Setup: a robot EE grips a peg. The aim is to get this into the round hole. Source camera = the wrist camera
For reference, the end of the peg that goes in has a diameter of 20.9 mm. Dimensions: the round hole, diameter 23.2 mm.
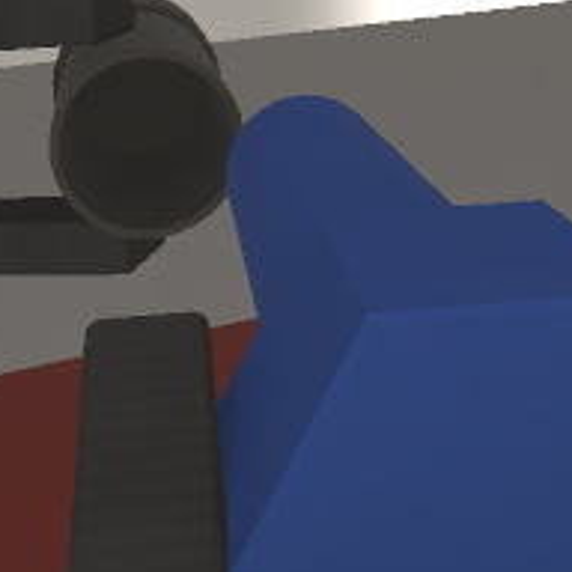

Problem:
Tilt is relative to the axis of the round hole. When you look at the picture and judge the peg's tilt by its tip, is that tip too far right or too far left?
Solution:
The tip is too far right.

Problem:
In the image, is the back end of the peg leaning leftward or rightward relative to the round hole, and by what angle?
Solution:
Leftward, 3°

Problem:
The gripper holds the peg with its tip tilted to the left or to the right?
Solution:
The tip is tilted to the right.

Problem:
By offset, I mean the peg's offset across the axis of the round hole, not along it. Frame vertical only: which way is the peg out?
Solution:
Toward the bottom

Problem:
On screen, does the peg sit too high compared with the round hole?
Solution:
No

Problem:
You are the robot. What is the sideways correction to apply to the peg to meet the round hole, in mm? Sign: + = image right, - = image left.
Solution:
-20 mm

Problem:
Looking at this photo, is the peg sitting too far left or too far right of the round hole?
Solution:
It's sitting too far right.

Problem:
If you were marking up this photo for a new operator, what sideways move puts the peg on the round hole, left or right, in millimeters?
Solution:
Left, 20 mm

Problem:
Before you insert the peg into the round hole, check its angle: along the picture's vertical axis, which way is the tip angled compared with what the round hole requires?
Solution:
Down

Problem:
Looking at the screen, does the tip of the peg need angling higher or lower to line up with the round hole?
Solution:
Higher

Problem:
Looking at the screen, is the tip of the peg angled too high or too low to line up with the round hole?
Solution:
Too low
